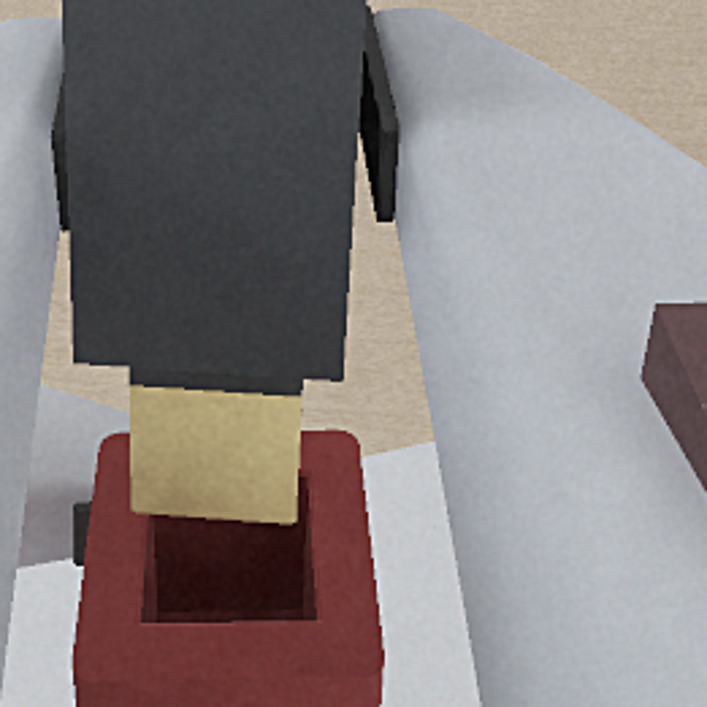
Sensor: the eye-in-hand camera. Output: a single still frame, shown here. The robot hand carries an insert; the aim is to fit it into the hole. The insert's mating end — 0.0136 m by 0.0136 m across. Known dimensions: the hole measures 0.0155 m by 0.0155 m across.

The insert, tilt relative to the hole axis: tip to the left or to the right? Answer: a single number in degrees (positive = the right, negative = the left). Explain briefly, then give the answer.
Tip at x=221, y=461
30 mm back along its center line: x=227, y=158
If it were straight, that would be at x=217, y=179
The difference has a component of 10.4 px to the right
At about 12.83 px/mm, that's 10.4 / 12.83 = 0.8 mm
Its rear end leans asin(0.8 / 30) = 2° that way, so its tip points to the left
Answer: -2
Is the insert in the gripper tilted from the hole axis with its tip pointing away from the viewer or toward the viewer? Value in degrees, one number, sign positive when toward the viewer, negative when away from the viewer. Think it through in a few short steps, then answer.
If it were straight, the insert would be seen about 42° from end-on
It's seen about 48° from end-on
Its rear end leans 48 - 42 = 6° away from the viewer, so its tip points toward the viewer
Answer: 6
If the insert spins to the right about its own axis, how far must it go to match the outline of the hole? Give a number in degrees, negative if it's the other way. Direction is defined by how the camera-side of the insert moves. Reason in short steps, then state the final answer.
Across its tip, its midline runs from x=147, y=456 to x=294, y=467
Matched to the hole, that would run from x=147, y=461 to x=294, y=462
So it's rolled about 5° to the left
Answer: 5
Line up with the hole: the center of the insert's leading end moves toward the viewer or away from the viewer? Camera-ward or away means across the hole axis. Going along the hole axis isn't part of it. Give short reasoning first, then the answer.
Tip at x=221, y=461, hole at x=229, y=542
Gap along the axis ≈ 12.3 mm
Pushed straight in, it lands at x=222, y=558
Its miss has a component of 16.2 px toward the viewer
Scale that way ≈ 9.38 px/mm
Offset = 16.2 / 9.38 = 1.7 mm
Answer: Away
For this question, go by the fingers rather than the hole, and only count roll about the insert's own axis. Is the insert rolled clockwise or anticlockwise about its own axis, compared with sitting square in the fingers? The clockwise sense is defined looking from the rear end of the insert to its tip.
Clockwise
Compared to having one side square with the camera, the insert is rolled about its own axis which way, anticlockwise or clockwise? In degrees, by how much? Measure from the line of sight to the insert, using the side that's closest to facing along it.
Clockwise, 5°
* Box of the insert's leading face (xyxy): [135, 406, 297, 524]
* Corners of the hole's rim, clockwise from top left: x=151, y=475, x=307, y=473, x=317, y=617, x=140, y=620
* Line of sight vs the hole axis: 39°
